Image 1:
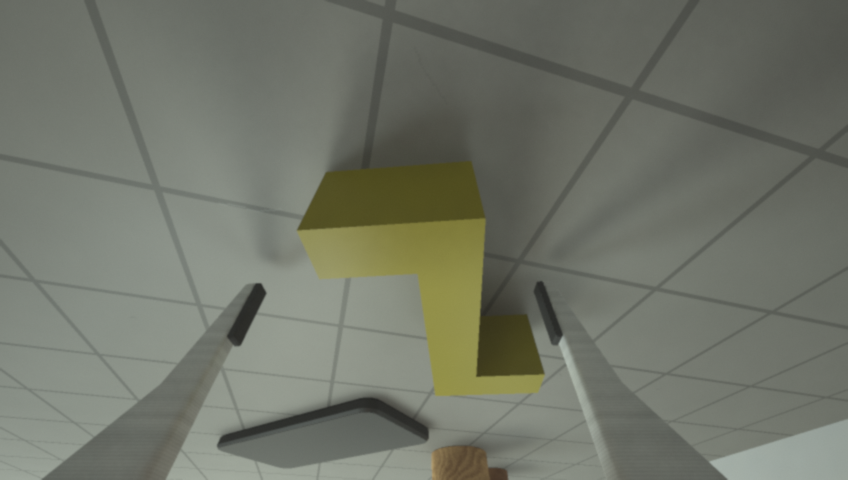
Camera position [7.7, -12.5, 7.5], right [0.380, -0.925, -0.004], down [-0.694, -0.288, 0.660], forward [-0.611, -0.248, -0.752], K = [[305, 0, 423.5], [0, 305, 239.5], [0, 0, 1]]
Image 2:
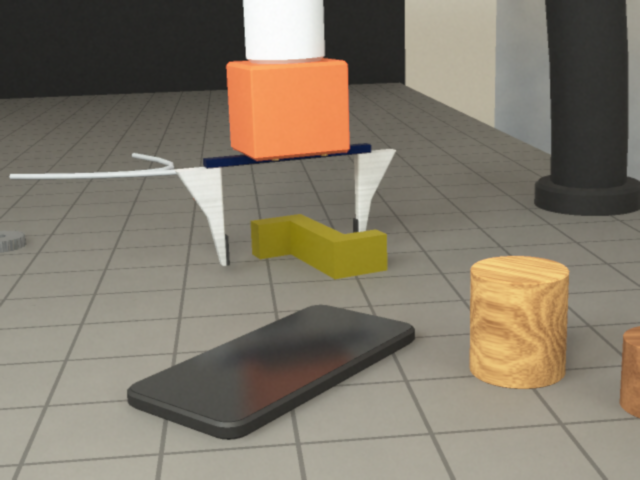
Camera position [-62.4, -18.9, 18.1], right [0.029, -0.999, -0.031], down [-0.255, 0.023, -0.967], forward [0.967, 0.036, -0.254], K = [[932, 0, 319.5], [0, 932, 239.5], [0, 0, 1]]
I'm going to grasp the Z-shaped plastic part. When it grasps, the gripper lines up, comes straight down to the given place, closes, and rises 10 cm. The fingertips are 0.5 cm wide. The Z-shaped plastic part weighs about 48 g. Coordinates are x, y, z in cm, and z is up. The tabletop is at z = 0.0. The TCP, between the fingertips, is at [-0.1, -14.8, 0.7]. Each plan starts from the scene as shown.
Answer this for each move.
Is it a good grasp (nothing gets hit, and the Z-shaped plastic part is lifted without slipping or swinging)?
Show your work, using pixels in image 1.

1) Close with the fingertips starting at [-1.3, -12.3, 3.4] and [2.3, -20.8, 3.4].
Open fingertips: [295, 365] and [629, 364]
Their height above the table: 3.4 cm
Way in: clear.
Between the pads: nothing. They close 0.9 cm short of it.
Answer: No

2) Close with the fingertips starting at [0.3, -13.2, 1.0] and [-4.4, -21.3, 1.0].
Open fingertips: [357, 274] and [498, 380]
Their height above the table: 1.0 cm
Way in: clear.
The fingers overlap it by 1.5 cm from their tips.
They meet a corner or a slope.
That's too steep for friction to hold.
Answer: No

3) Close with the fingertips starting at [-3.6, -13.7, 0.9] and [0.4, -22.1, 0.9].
Open fingertips: [346, 335] and [582, 329]
Their height above the table: 0.9 cm
Way in: clear.
The fingers overlap it by 1.7 cm from their tips.
Width at the pads: 1.6 cm
Once gripped, the pads press on it head-on.
Weight: about 48 g
Center of mass: [449, 301], 3.1 cm horizontally from the middle of where it's gripped
The pads can hold that.
Answer: Yes

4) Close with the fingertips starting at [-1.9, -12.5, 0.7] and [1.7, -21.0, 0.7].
Open fingertips: [322, 301] and [581, 299]
Their height above the table: 0.7 cm
Way in: clear.
The fingers overlap it by 1.8 cm from their tips.
Width at the pads: 1.5 cm
Once gripped, the pads press on it head-on.
Weight: about 48 g
Center of mass: [449, 301], 0.7 cm horizontally from the middle of where it's gripped
The pads can hold that.
Answer: Yes

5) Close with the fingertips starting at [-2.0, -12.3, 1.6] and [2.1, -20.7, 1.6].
Open fingertips: [312, 322] and [592, 313]
Their height above the table: 1.6 cm
Way in: clear.
The fingers overlap it by 0.9 cm from their tips.
Width at the pads: 1.5 cm
Once gripped, the pads press on it head-on.
Weight: about 48 g
Center of mass: [449, 301], 0.5 cm horizontally from the middle of where it's gripped
The pads can hold that.
Answer: Yes

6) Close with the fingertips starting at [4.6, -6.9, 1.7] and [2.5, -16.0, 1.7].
Open fingertips: [30, 36] and [469, 268]
Their height above the table: 1.7 cm
Way in: a finger hits the Z-shaped plastic part at [480, 291].
Answer: No
